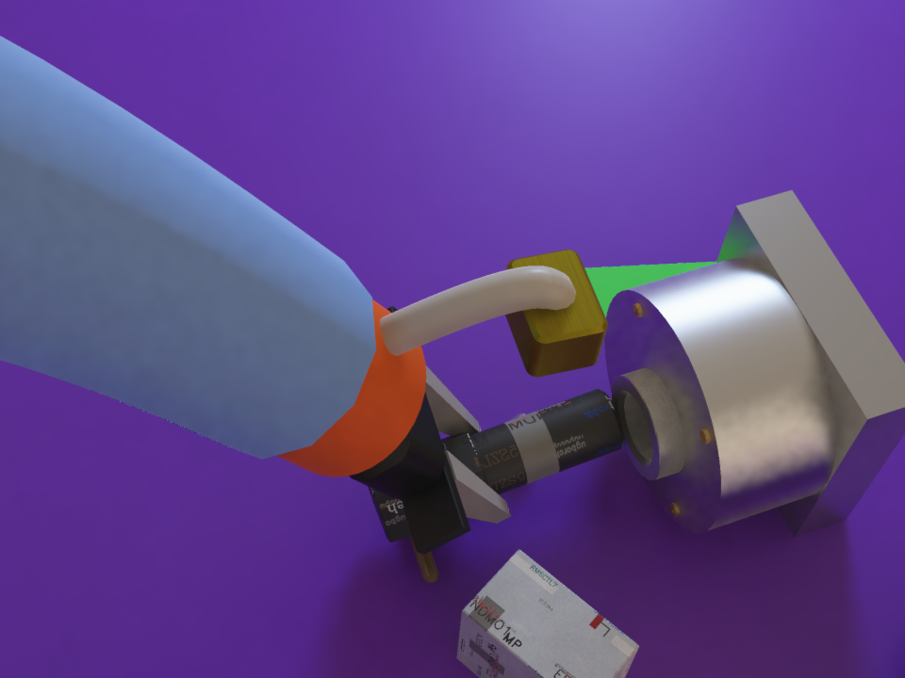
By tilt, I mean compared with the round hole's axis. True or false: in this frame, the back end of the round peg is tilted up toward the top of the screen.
False

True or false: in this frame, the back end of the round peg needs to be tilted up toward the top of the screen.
True

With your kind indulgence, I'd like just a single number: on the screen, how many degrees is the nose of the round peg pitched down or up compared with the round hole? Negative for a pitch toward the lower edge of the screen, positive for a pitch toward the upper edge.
+3°

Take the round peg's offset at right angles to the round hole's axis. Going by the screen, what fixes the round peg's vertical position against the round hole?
Bring it lower

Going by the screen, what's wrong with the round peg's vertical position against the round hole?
It's high

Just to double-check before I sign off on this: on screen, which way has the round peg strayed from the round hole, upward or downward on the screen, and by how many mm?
Upward, 7.1 mm

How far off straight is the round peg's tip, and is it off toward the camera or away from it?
5°, toward the camera

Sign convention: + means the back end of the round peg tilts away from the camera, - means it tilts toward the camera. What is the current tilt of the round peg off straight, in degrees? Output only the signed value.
+5

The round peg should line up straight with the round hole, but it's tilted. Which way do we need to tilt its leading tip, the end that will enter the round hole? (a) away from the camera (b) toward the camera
a

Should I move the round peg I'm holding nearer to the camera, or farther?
I should move it nearer.

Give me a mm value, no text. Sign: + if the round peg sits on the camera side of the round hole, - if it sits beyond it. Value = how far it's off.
-17.2
